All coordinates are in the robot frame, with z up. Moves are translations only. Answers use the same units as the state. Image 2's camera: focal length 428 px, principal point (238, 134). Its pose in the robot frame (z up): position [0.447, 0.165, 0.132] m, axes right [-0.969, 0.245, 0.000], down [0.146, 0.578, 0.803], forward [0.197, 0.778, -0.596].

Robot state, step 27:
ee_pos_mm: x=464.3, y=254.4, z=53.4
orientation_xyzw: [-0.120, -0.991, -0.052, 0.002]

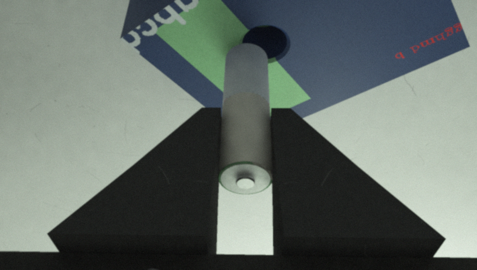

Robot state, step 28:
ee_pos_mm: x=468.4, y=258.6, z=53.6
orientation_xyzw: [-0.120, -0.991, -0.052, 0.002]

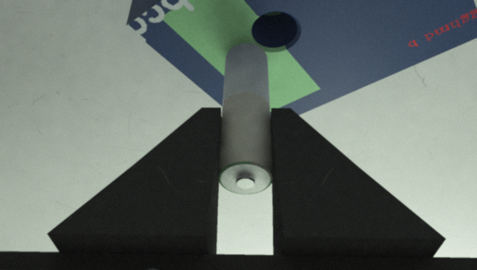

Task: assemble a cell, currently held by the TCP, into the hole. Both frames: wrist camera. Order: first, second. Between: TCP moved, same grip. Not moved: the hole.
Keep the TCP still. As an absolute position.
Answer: x=468.4, y=258.6, z=53.6

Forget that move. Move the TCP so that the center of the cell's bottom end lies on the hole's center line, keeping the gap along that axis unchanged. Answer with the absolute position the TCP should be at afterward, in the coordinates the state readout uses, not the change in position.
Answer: x=457.3, y=251.0, z=53.6

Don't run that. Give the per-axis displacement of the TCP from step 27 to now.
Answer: x=4.1, y=4.2, z=0.2
